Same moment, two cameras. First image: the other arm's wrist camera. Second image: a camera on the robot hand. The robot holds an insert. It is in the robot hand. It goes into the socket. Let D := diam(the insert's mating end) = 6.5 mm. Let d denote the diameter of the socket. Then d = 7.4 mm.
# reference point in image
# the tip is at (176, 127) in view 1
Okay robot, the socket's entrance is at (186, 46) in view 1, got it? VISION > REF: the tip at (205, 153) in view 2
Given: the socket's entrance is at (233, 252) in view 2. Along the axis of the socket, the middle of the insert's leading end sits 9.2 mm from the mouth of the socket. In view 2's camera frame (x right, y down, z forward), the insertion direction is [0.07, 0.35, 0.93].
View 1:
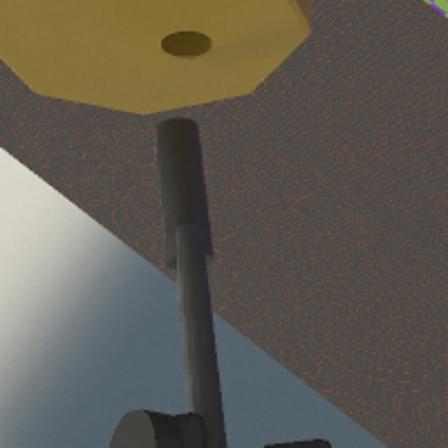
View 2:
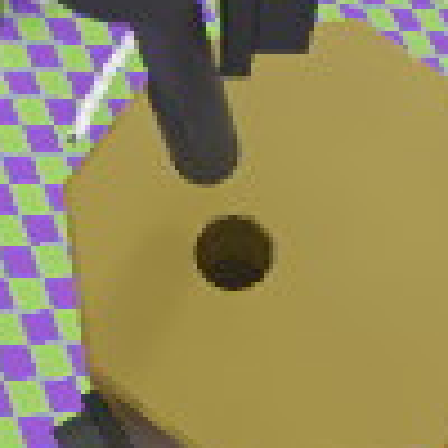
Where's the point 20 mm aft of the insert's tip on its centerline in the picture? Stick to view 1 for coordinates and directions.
(190, 264)

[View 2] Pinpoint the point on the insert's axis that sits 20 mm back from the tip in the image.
(183, 84)

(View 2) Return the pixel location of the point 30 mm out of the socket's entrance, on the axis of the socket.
(234, 158)

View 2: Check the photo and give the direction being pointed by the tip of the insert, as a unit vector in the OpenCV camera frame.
[0.16, 0.34, 0.93]

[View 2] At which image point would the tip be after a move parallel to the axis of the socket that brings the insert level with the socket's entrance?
(206, 181)

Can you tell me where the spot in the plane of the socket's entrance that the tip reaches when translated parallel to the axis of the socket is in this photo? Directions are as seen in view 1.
(175, 72)

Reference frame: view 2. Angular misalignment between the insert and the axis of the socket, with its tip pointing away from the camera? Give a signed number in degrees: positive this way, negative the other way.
0.6

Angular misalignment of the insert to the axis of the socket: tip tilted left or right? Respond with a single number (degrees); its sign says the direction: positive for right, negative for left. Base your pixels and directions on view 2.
4.7

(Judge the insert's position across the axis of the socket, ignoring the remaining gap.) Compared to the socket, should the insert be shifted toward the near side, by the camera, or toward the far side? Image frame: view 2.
Toward the near side, 7.0 mm.

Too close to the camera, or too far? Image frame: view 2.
Too far.
